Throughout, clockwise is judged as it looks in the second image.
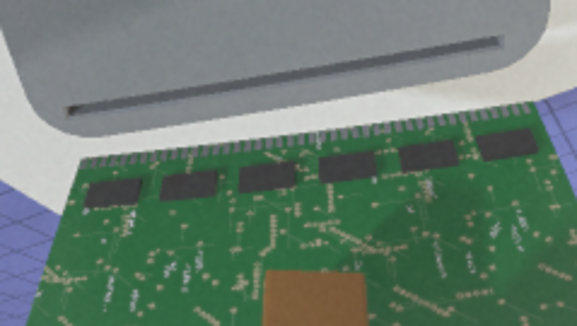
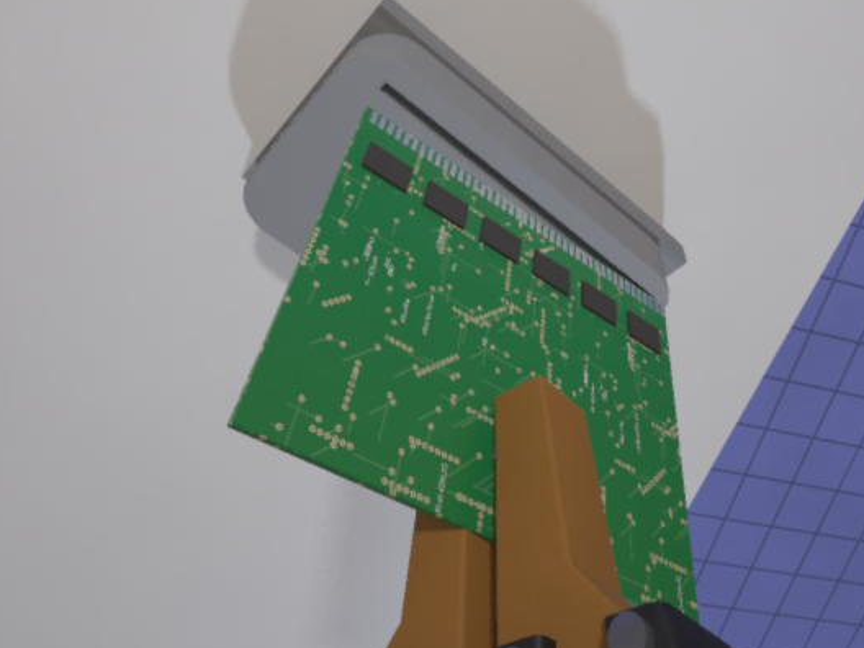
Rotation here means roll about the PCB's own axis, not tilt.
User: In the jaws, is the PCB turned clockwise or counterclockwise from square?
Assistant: counterclockwise
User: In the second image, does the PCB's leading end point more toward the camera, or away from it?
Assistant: away
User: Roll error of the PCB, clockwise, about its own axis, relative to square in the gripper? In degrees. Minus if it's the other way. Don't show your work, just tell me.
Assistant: -12.4
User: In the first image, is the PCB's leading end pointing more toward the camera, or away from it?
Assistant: away
